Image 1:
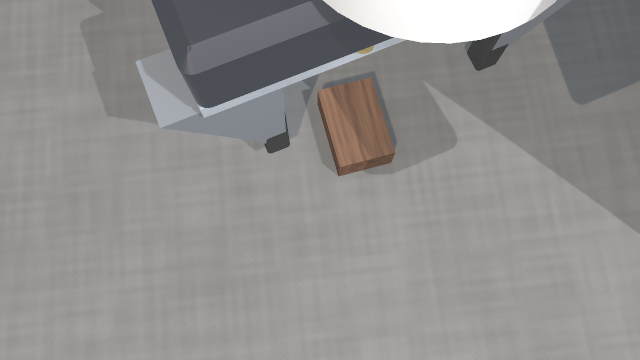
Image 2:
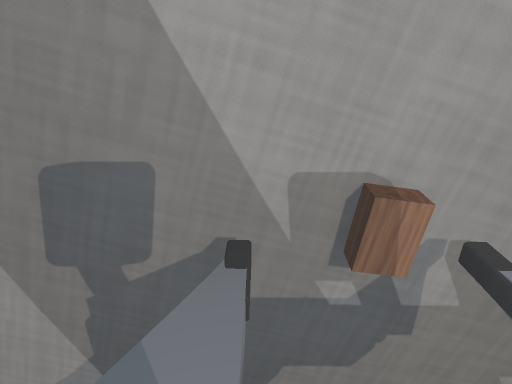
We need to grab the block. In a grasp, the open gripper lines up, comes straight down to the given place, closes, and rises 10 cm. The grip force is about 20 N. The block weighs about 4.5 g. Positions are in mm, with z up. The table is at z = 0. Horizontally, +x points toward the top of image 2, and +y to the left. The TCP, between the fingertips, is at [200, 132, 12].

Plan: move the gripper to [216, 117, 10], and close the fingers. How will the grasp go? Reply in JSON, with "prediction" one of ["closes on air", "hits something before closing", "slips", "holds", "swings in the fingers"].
{"prediction": "holds"}
